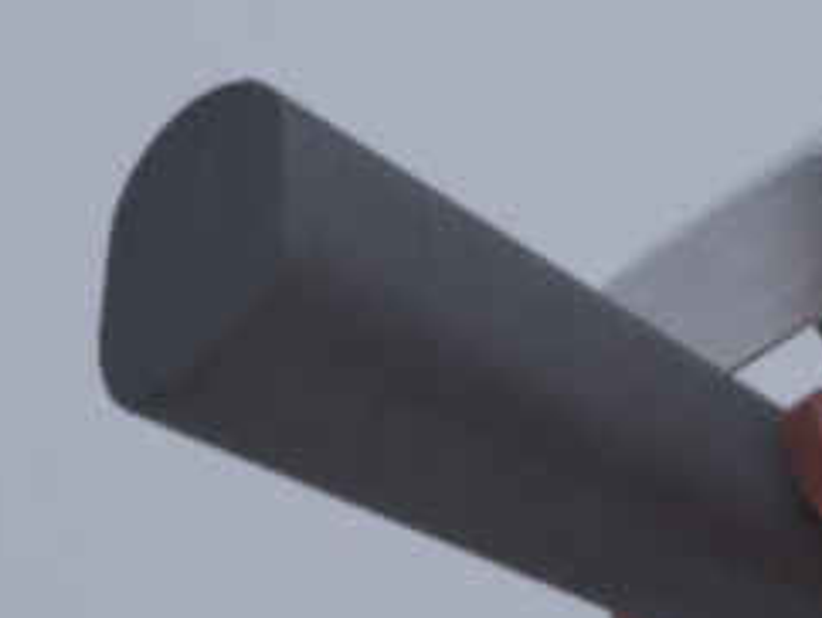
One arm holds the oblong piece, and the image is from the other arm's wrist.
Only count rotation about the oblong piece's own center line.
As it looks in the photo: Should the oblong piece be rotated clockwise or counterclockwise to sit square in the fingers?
Counterclockwise
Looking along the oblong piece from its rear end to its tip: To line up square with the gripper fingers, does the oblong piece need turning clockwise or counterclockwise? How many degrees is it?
Clockwise, 6 degrees
